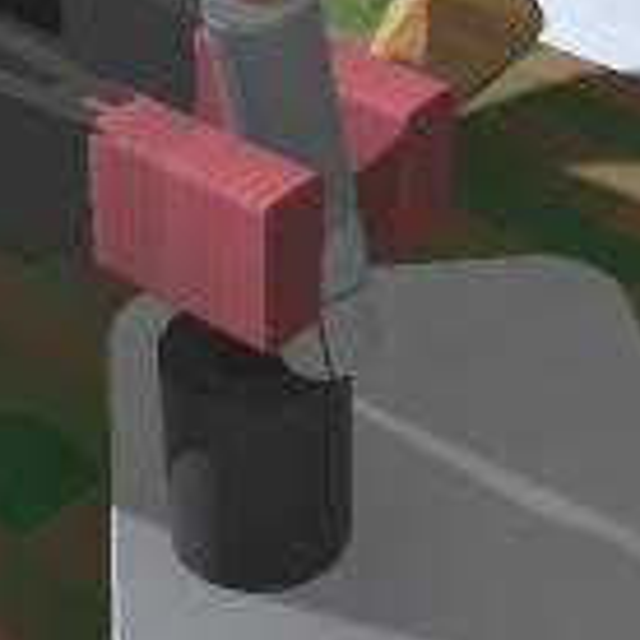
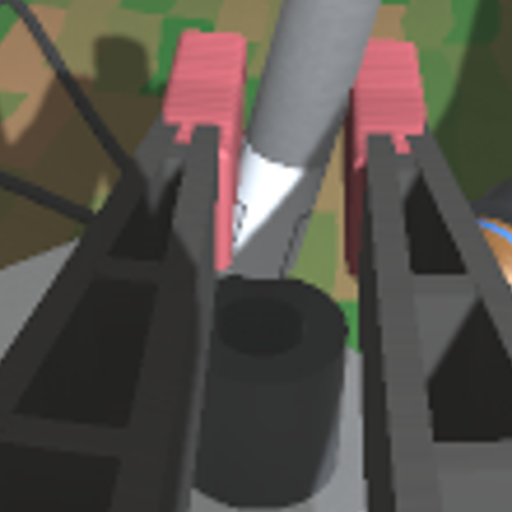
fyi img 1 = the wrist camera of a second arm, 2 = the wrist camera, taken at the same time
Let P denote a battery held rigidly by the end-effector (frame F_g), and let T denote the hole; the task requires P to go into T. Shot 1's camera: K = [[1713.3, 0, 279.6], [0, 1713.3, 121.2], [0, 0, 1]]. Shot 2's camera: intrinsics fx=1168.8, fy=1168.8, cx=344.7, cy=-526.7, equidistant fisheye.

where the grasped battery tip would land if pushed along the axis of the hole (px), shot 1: [330, 374]
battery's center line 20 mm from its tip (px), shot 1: [301, 198]
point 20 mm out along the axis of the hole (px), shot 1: [247, 187]

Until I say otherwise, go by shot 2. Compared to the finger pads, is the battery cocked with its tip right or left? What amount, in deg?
11 degrees left

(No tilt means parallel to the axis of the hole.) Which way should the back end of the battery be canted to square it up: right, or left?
It should be canted left.
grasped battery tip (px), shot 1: [330, 344]
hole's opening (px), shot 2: [260, 325]
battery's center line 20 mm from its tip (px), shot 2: [290, 136]
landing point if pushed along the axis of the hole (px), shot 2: [253, 276]

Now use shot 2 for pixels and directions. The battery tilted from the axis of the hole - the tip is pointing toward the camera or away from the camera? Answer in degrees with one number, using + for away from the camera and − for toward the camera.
1
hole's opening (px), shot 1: [254, 345]
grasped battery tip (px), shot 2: [254, 254]

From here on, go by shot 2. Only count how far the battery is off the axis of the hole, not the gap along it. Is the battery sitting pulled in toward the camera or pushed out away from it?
Pushed out away from the camera, 10 mm.

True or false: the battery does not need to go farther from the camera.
True

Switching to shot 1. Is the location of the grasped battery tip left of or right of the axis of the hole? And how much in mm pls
8 mm right

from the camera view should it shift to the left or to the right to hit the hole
to the left
